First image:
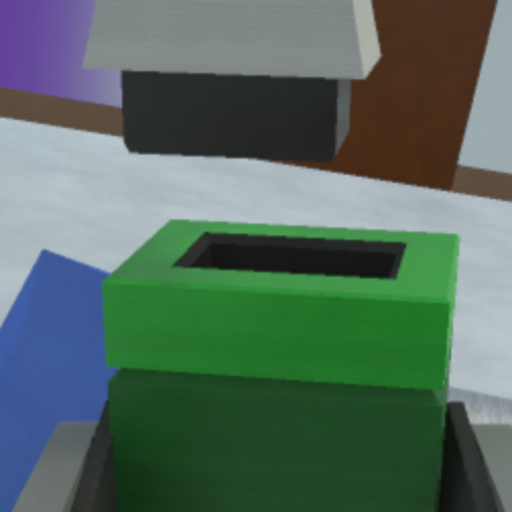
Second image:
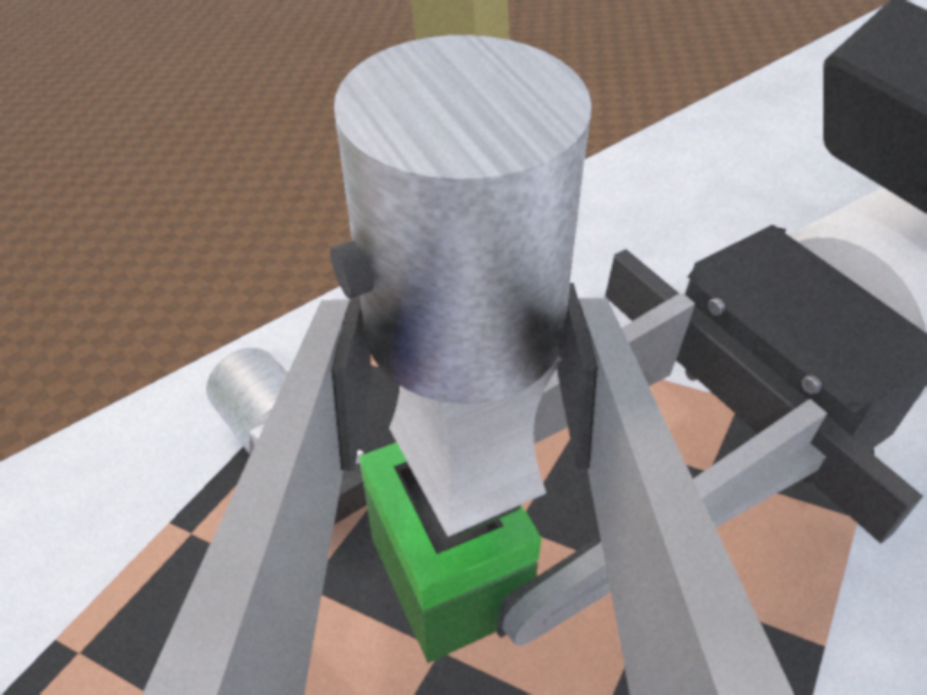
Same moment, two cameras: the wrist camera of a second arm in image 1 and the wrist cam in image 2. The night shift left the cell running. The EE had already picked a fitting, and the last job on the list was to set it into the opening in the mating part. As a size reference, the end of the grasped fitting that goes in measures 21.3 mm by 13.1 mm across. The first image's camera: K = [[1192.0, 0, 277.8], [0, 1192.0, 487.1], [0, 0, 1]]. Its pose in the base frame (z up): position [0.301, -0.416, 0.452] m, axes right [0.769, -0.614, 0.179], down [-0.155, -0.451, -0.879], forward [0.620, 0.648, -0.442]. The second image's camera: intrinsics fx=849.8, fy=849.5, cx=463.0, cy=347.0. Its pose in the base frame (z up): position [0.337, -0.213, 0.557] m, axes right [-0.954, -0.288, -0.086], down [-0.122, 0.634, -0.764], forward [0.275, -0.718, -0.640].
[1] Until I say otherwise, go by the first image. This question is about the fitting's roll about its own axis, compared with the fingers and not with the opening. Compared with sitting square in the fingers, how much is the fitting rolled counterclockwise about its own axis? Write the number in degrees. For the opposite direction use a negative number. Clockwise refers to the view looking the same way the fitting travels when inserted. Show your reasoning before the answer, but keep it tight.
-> Across its tip, its midline runs from (145, 142) to (337, 151)
Square in the fingers, that would run from (164, 136) to (322, 158)
So it's rolled about 26° counterclockwise
=> +26

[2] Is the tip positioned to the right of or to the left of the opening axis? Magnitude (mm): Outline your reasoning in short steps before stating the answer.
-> Tip at (240, 147), opening at (293, 254)
Gap along the axis ≈ 11.4 mm
Pushed straight in, it lands at (240, 255)
Its miss has a component of 53.1 px left
Scale that way ≈ 9.22 px/mm
Offset = 53.1 / 9.22 = 5.8 mm
=> left, 5.8 mm

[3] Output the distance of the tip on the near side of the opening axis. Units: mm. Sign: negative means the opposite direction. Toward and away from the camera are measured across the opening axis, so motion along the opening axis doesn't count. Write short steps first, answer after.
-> The first image: tip at (240, 147), opening at (293, 254)
The second image: tip at (465, 483), opening at (447, 495)
Let g be the gap along the axis, d the offset away from the first image's camera, and s the offset to the right in the first image
s ≈ -5.8 mm
In the first image it looks 10.8 mm out along the axis: 0.97 g + 0.26 d + 0.01 s = 10.8
In the second image it looks 3.7 mm across the axis (right is positive): -0.84 d - 0.55 s = 3.7
Solving: g = 11.4 mm, d = -0.6 mm
=> +0.6

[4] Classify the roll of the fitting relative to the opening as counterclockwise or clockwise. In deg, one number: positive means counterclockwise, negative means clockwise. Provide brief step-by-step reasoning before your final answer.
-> Across its tip, its midline runs from (145, 142) to (337, 151)
Matched to the opening, that would run from (145, 142) to (336, 151)
So it's rolled about 1° counterclockwise
=> +1
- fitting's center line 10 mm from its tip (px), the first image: (240, 45)
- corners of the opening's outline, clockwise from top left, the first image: (210, 234), (397, 244), (387, 276), (182, 264)
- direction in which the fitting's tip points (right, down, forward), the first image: [-0.02, 0.90, 0.44]
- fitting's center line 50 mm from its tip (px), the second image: (464, 307)
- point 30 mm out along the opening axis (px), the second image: (444, 409)
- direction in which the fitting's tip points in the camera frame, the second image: [0.01, 0.67, 0.74]
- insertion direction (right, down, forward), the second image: [0.00, 0.66, 0.75]
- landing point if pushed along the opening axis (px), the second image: (465, 513)
